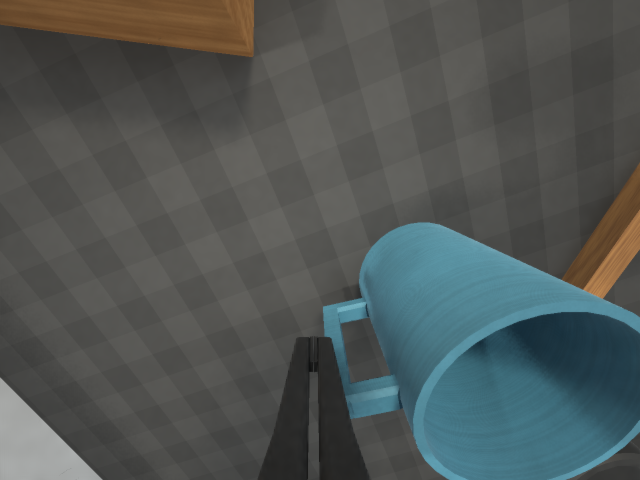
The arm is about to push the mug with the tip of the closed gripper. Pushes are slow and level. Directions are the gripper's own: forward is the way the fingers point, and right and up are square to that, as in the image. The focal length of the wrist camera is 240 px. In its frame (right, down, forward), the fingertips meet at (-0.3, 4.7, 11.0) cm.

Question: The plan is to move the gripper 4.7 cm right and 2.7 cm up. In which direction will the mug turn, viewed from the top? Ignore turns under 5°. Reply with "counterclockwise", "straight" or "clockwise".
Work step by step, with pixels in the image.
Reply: The push goes from (313, 341) to (423, 288).
In the image, it goes mostly right.
The center of mass is at (435, 314). Projected to the push's height, it's at (459, 342).
The push's line passes above the center of mass.
Pushing right, above the center of mass, turns it clockwise.
Answer: clockwise
